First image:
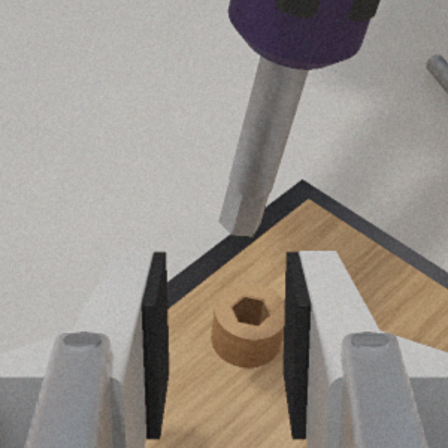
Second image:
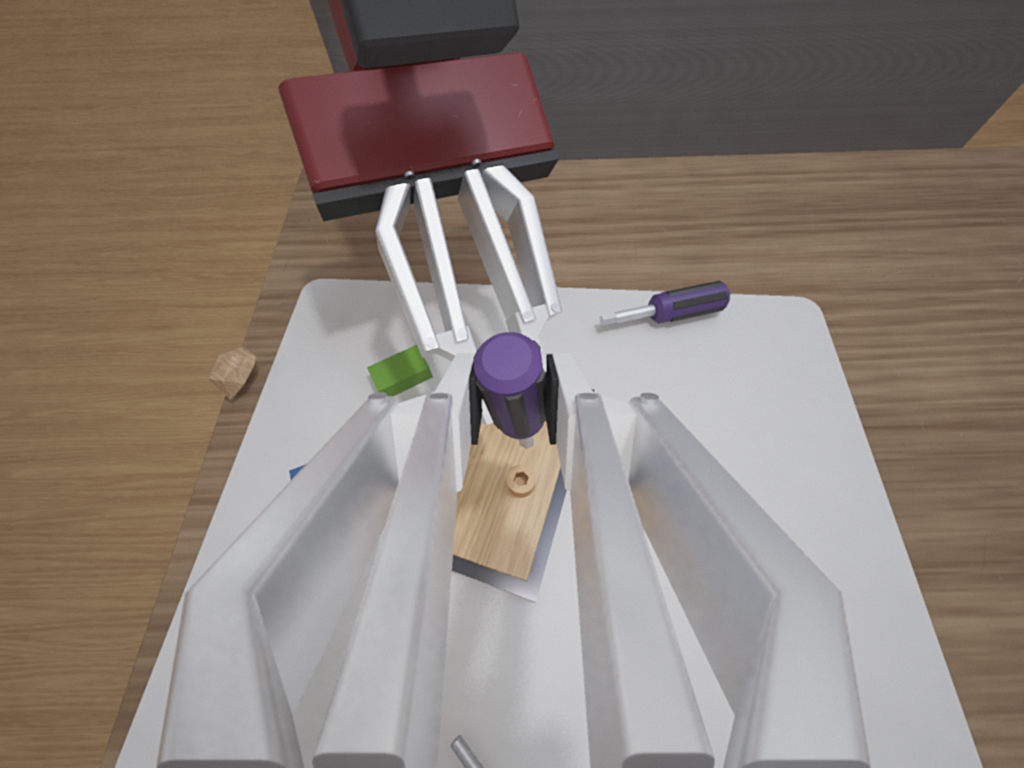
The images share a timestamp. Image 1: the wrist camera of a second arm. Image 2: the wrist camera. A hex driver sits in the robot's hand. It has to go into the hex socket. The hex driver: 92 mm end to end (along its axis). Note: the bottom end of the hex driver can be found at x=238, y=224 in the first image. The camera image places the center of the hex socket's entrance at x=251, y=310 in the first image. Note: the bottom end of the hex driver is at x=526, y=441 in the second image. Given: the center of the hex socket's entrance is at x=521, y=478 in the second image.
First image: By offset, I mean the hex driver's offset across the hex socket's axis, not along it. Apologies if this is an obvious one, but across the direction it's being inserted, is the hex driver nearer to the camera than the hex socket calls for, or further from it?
nearer
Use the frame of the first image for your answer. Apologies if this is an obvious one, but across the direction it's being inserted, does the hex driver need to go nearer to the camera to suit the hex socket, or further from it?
further
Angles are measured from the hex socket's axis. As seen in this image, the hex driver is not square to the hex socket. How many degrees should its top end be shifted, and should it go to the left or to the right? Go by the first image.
6 degrees, to the left
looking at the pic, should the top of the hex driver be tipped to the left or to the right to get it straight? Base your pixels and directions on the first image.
left
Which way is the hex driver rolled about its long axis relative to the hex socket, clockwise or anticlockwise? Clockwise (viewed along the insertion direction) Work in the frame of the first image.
Anticlockwise
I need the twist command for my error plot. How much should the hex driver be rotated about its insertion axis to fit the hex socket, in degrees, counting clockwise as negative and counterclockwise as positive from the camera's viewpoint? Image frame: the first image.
-19°
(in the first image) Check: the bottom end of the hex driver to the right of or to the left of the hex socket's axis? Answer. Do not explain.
Left
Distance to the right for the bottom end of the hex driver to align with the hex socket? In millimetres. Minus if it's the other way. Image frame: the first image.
5.1
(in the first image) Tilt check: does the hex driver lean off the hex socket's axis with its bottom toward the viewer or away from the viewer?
Toward
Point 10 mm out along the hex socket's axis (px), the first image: x=256, y=280
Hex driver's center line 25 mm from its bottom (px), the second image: x=523, y=426
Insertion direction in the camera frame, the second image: [0.02, 0.48, 0.88]
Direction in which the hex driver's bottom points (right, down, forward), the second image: [0.09, 0.39, 0.92]
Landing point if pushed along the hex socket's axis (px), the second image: x=526, y=463
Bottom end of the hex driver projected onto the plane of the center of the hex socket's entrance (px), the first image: x=223, y=333
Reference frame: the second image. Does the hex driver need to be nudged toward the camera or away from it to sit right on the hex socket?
Toward it
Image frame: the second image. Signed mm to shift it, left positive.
2.8 mm
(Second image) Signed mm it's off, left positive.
-2.8 mm
